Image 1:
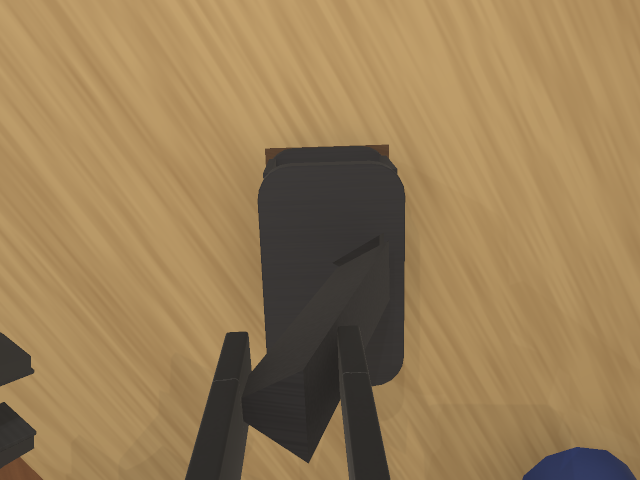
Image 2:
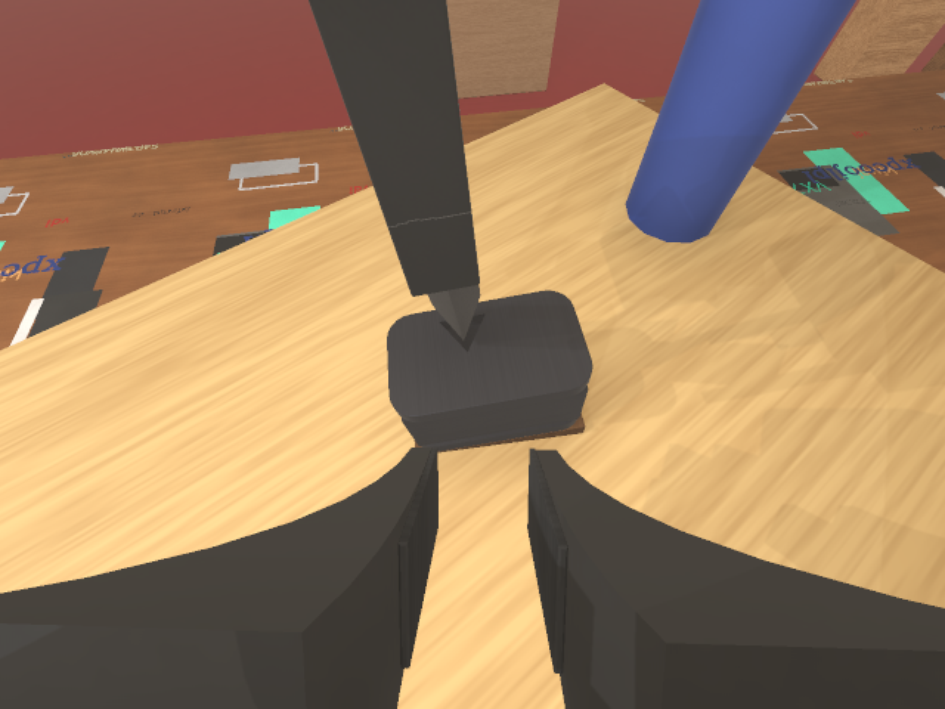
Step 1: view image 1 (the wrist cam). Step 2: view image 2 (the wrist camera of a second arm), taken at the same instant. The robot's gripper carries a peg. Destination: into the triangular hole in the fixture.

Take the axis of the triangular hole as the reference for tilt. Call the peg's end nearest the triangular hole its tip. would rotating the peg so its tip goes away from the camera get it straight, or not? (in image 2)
no
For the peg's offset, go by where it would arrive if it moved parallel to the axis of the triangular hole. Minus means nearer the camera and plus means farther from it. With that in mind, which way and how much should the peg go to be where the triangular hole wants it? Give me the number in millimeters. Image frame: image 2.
-1 mm
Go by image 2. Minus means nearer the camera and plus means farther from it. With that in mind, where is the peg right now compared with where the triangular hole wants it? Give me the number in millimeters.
+1 mm
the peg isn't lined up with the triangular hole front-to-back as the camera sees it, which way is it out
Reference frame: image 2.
back, away from the camera
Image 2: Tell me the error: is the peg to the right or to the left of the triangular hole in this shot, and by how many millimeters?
To the left, 1 millimeter
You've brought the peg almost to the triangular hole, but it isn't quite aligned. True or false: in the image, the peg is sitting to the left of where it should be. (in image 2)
True
